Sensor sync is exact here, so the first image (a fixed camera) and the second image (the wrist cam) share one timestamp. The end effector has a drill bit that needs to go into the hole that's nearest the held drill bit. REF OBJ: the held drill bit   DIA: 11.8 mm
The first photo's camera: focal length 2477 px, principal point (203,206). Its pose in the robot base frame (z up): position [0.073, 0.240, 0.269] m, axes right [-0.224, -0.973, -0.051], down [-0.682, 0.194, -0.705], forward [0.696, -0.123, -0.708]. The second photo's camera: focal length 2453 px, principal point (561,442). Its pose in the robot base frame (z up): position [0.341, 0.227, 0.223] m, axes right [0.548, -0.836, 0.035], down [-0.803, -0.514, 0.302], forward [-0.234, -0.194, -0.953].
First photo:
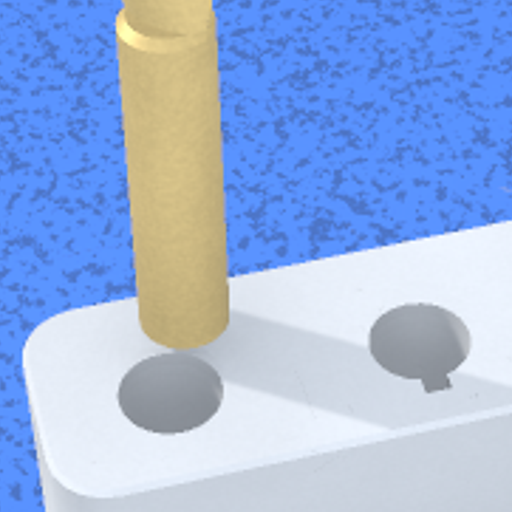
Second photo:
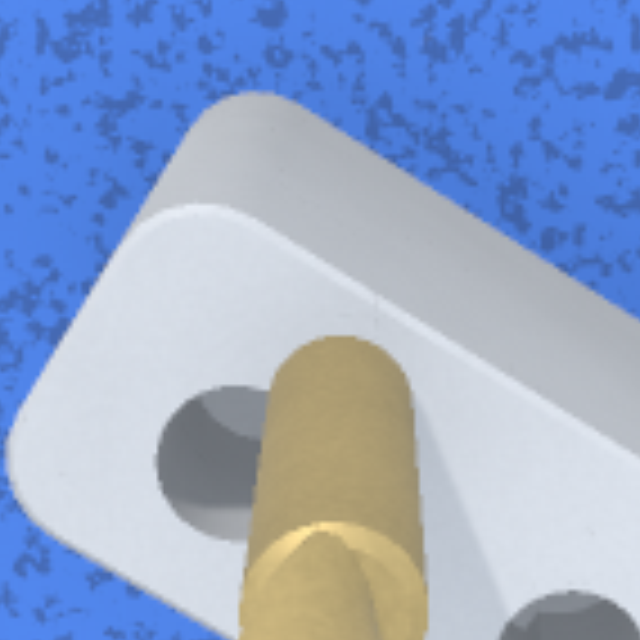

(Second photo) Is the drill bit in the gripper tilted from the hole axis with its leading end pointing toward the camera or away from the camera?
away
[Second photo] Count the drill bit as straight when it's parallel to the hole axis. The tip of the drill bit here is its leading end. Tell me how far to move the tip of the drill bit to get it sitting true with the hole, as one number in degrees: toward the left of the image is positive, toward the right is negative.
-2.0°
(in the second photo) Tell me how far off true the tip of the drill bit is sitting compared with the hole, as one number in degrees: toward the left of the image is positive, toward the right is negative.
2.0°
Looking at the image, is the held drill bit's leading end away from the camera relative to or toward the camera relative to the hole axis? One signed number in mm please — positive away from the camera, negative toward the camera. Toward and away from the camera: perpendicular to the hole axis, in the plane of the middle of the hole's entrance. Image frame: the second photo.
-7.8
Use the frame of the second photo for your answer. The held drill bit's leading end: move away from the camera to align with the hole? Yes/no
yes
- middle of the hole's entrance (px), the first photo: (170,392)
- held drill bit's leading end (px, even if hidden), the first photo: (184,323)
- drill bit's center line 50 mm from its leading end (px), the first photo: (165,18)
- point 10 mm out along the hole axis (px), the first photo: (165,340)
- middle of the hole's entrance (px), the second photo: (238,464)
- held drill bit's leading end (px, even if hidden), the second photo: (340,402)
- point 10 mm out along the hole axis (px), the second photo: (226,504)
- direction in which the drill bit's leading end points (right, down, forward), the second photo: [-0.08, -0.28, 0.96]
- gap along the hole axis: 1.8 mm
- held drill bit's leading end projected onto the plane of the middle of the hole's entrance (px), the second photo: (341,396)
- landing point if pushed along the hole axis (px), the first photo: (185,332)
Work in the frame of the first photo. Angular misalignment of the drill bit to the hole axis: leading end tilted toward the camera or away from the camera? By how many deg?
toward, 2.7 degrees
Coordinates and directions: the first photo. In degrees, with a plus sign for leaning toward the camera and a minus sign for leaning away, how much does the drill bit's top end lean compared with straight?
-2.7°
